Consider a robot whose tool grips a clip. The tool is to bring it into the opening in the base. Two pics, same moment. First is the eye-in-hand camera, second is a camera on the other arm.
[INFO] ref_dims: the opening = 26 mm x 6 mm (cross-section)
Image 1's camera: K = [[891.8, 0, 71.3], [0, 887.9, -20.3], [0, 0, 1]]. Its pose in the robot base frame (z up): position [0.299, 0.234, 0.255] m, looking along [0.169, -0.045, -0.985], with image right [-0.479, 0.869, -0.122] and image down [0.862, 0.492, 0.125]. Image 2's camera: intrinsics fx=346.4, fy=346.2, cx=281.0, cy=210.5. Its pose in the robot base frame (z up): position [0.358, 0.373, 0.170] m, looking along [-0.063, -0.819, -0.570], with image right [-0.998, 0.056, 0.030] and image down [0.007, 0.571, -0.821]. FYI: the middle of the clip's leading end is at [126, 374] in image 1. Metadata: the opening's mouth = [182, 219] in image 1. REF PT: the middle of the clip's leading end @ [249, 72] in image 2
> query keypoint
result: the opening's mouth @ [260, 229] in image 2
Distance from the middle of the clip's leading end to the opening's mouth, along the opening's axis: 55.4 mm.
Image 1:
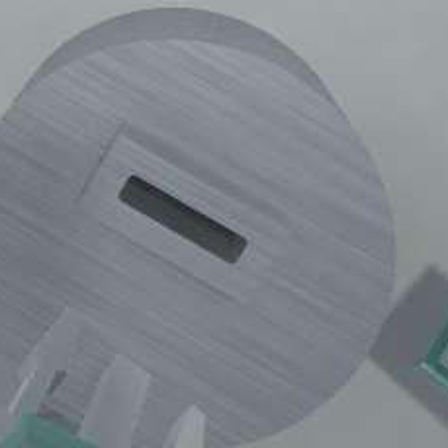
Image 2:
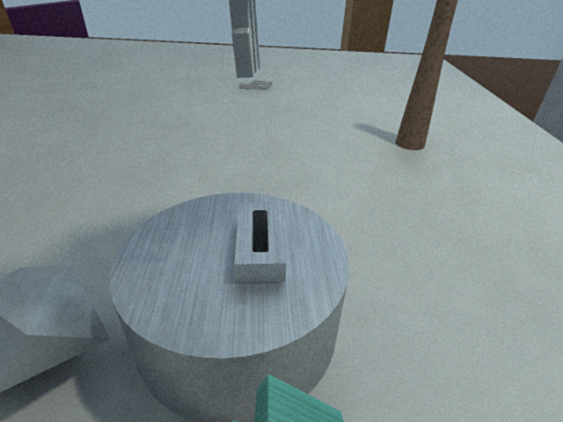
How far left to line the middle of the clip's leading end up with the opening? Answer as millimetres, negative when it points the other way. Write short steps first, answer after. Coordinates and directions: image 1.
Tip at [126, 374], opening at [182, 219]
Gap along the axis ≈ 55.4 mm
Pushed straight in, it lands at [143, 214]
Its miss has a component of 38.9 px left
Scale that way ≈ 5.22 px/mm
Offset = 38.9 / 5.22 = 7.5 mm
Answer: -7.5
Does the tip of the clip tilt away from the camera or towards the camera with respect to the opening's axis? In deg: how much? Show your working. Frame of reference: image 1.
Tip at [126, 374]
10 mm back along its center line: [110, 419]
If it were straight, that would be at [121, 420]
The difference has a component of 0.8 px away from the camera
At about 7.61 px/mm, that's 0.8 / 7.61 = 0.1 mm
Its tail end leans asin(0.1 / 10) = 1° that way, so its tip points towards the camera
Answer: towards, 1°
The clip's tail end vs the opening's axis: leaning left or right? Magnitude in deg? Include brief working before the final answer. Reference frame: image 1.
Tip at [126, 374]
10 mm back along its center line: [110, 419]
If it were straight, that would be at [121, 420]
The difference has a component of 11.1 px left
At about 8.27 px/mm, that's 11.1 / 8.27 = 1.3 mm
Its tail end leans asin(1.3 / 10) = 7° that way, so its tip points right
Answer: left, 7°
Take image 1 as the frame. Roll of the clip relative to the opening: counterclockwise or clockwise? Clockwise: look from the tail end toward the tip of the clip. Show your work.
Across its tip, its midline runs from [58, 321] to [195, 428]
Matched to the opening, that would run from [54, 326] to [199, 423]
So it's rolled about 5° clockwise
Answer: clockwise
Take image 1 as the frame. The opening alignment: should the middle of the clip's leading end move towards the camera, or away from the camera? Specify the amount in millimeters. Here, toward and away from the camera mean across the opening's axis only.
away, 0.4 mm
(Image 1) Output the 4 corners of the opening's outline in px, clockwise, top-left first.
[131, 172], [249, 240], [233, 266], [116, 198]
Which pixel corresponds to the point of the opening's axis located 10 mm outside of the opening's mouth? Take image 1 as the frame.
[182, 240]
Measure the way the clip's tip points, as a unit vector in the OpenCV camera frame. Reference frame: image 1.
[0.25, -0.13, 0.96]
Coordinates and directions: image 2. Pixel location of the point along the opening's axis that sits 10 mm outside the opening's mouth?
[260, 207]
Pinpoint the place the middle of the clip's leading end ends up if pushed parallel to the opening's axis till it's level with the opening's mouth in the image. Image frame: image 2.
[252, 219]
